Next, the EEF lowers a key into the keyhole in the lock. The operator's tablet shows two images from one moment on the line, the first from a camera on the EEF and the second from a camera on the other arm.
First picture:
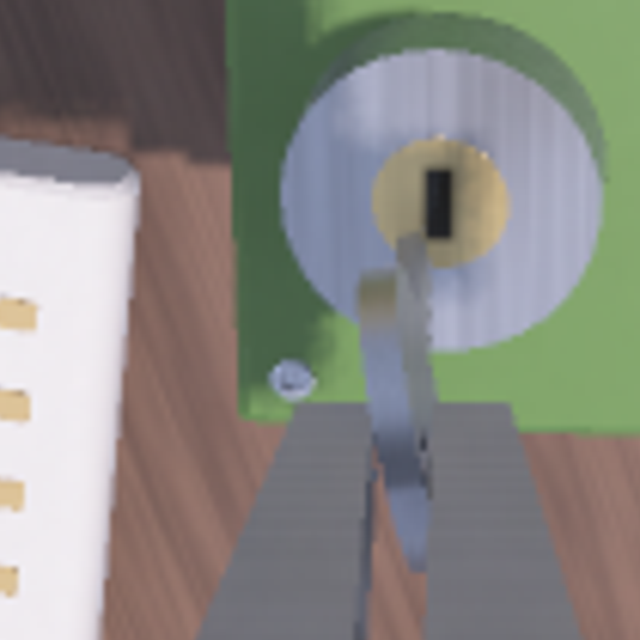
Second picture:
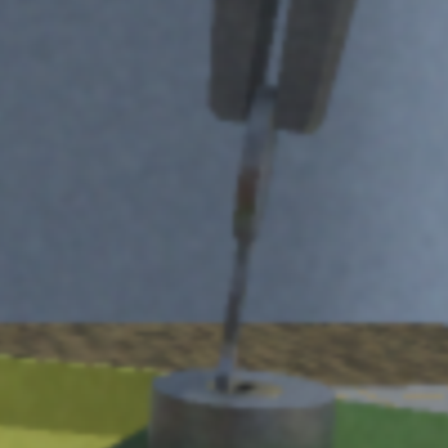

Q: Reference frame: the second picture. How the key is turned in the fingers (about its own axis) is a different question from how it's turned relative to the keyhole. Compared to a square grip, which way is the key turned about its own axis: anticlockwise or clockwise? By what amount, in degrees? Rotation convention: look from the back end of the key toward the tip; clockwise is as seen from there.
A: anticlockwise, 11°
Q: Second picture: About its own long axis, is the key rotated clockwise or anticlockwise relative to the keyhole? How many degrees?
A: anticlockwise, 11°
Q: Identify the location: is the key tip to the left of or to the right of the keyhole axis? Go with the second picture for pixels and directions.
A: left
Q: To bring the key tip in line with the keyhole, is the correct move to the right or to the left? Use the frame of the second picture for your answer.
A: right
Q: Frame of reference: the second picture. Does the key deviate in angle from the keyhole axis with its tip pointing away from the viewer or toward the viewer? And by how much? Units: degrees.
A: away, 1°
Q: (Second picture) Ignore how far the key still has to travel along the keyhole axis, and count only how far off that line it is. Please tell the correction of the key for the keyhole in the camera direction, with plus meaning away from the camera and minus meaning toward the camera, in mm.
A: +3.8 mm
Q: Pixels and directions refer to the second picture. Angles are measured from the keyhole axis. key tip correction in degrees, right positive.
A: 5
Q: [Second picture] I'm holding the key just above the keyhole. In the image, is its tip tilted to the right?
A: No
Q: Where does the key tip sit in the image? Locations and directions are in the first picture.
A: (416, 252)
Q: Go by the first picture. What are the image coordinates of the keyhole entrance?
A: (440, 203)
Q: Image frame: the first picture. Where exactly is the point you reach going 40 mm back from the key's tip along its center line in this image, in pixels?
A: (406, 452)
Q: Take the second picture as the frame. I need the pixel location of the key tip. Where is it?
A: (222, 389)
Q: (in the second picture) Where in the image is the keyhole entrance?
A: (244, 387)
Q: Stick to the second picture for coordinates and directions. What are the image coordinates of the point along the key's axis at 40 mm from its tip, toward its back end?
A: (264, 123)
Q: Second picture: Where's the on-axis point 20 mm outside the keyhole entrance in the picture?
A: (254, 256)
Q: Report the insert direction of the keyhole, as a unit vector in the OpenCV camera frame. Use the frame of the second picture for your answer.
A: [-0.07, 1.00, 0.06]
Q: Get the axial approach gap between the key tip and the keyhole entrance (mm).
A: 0.2 mm
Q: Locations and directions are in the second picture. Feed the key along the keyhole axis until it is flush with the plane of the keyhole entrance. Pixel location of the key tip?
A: (222, 391)
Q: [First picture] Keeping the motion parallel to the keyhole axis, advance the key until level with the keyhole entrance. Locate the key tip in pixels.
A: (416, 251)
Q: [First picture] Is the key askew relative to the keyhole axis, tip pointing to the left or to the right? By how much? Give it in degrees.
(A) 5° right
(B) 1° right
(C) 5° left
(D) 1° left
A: C
